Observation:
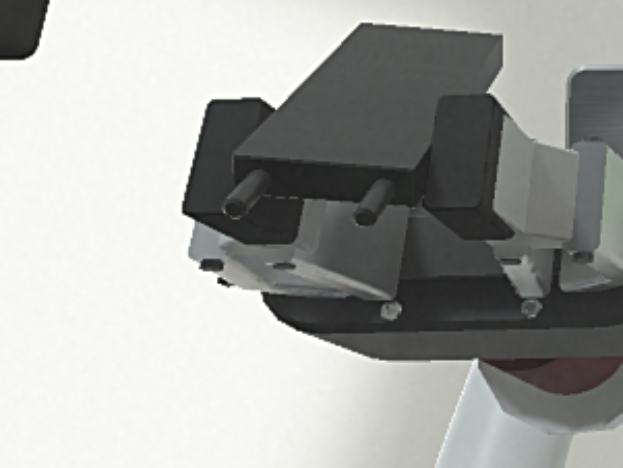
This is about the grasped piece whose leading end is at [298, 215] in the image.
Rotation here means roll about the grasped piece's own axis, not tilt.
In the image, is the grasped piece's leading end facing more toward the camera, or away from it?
toward
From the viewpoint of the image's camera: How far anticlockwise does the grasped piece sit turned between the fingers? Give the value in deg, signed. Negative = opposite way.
-7
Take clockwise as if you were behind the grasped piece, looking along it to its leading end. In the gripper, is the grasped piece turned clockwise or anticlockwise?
anticlockwise
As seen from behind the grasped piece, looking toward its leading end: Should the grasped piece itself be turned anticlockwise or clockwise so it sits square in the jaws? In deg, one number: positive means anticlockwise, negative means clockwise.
-7
